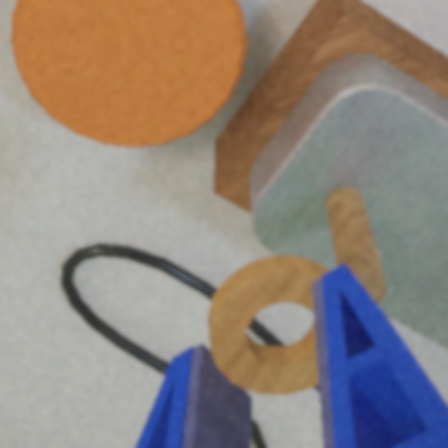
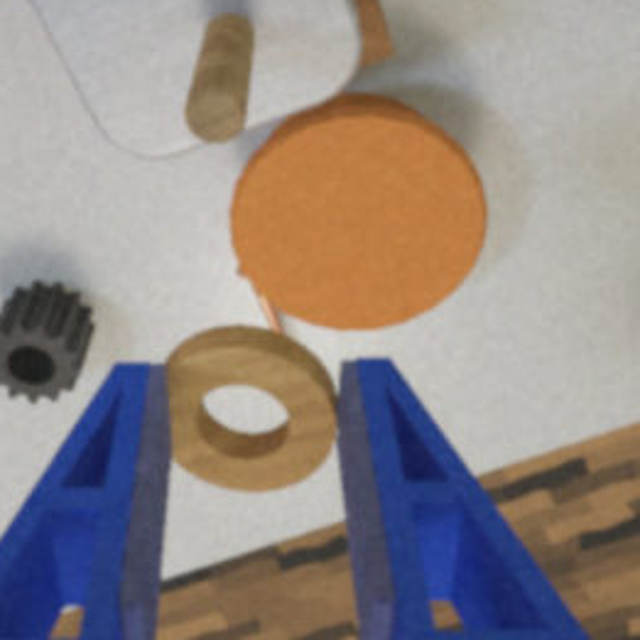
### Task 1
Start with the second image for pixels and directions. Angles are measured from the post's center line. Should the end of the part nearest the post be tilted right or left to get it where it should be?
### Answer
left
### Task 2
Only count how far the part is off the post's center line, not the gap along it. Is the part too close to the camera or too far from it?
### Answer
Too far
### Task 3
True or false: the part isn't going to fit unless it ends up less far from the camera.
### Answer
True
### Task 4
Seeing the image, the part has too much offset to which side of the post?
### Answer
The right
